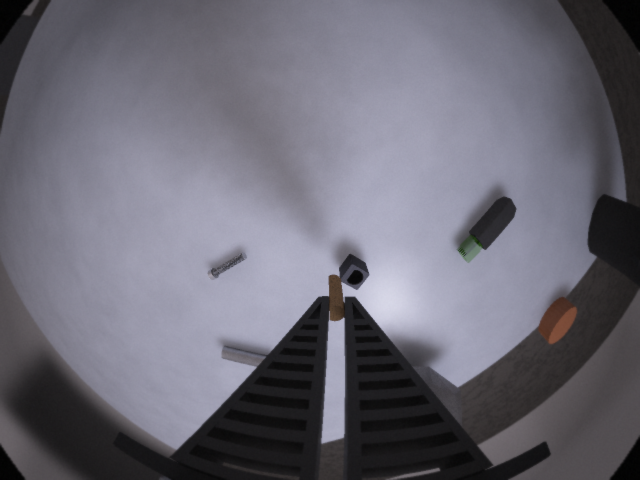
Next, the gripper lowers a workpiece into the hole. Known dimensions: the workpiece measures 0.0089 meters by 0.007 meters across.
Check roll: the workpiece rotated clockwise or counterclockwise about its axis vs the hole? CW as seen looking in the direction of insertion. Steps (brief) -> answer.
Across its leading end, its midline runs from (326, 281) to (339, 281)
Matched to the hole, that would run from (327, 278) to (338, 284)
So it's rolled about 33° counterclockwise
Answer: counterclockwise
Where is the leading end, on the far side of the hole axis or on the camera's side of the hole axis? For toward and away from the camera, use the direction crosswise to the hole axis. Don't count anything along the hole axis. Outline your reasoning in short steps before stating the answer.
Leading end at (333, 281), hole at (354, 277)
Gap along the axis ≈ 7.9 mm
Pushed straight in, it lands at (333, 274)
Its miss has a component of 5.7 px towards the camera
Scale that way ≈ 1.48 px/mm
Offset = 5.7 / 1.48 = 3.9 mm
Answer: camera's side
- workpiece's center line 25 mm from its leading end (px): (334, 309)
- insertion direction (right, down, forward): [0.04, -0.36, 0.93]
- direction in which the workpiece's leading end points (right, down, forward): [0.03, -0.37, 0.93]
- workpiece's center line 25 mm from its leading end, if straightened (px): (334, 308)
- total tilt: 1°
